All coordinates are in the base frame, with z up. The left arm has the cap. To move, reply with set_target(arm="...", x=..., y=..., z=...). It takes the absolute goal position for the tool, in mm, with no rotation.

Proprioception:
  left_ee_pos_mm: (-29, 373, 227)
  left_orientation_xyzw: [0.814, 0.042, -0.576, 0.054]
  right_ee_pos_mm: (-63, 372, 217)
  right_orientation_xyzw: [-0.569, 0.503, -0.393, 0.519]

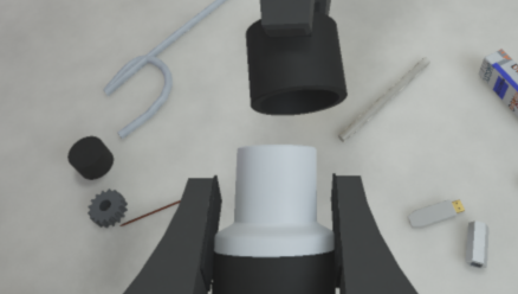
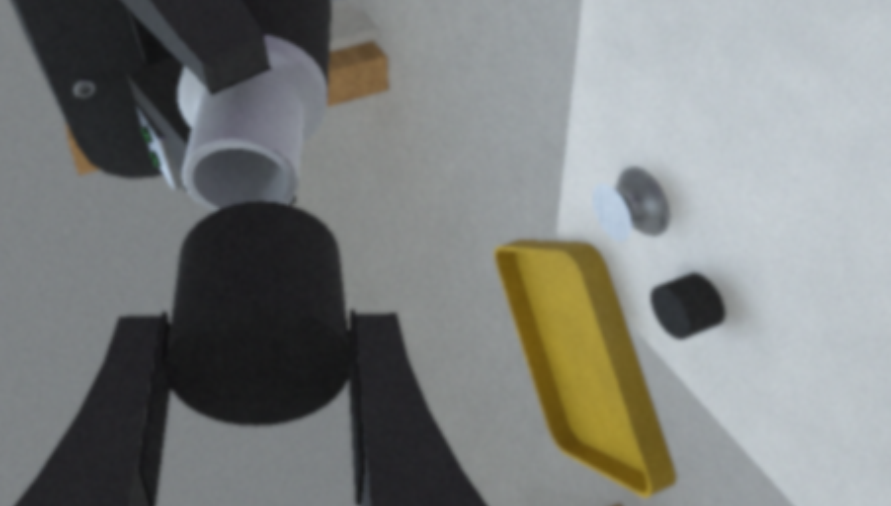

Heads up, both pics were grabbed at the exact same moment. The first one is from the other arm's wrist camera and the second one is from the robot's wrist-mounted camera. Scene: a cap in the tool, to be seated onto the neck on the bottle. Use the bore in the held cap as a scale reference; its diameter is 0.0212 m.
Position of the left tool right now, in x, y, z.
(-29, 373, 227)
